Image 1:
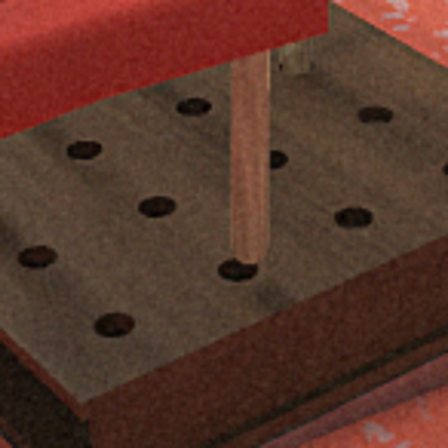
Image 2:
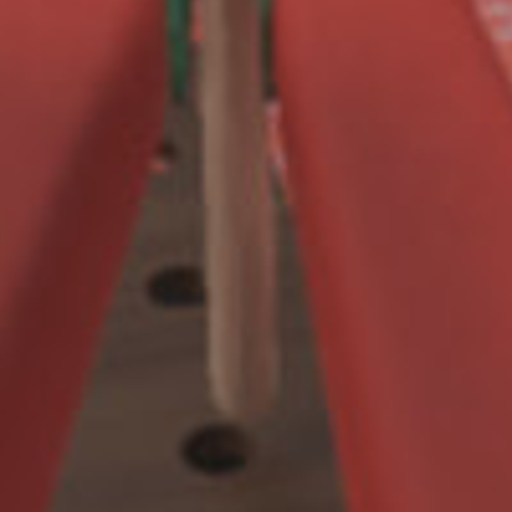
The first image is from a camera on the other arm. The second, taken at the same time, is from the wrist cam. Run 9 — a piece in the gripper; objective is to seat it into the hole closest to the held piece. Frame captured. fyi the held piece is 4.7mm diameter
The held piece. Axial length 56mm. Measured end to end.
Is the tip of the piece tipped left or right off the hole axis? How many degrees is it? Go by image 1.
left, 3 degrees
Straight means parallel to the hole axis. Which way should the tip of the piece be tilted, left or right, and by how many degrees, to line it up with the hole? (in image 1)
Right, 3 degrees
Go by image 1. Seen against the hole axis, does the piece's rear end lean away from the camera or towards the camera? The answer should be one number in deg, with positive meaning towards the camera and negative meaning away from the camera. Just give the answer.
0
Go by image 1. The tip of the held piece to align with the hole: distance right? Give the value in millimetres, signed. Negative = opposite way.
-1.6
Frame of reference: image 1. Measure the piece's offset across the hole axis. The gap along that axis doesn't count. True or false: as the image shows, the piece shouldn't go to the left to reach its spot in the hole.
False
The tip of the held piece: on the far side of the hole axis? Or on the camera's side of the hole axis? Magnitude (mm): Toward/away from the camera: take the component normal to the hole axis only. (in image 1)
camera's side, 1.6 mm
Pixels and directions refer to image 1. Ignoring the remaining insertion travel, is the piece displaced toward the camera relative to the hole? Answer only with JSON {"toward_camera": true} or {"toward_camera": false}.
{"toward_camera": true}
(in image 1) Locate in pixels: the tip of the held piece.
(249, 261)
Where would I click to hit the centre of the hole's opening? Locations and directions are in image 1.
(238, 269)
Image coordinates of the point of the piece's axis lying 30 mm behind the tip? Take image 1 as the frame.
(250, 63)
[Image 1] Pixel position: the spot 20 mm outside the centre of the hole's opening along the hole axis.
(231, 142)
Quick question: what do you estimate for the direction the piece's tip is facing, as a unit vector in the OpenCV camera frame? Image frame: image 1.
[0.01, 0.86, 0.51]
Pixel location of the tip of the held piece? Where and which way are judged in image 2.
(244, 414)
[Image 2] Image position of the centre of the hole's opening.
(217, 449)
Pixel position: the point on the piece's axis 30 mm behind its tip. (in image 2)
(235, 56)
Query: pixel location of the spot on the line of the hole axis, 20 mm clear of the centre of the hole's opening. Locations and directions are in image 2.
(205, 223)
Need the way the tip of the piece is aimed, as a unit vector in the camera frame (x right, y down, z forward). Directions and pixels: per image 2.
[0.03, 0.94, 0.34]
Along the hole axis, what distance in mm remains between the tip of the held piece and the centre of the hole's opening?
2.4 mm
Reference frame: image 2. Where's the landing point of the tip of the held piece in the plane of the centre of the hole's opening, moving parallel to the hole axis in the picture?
(245, 440)
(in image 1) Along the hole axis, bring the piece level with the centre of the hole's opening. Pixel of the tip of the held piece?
(250, 275)
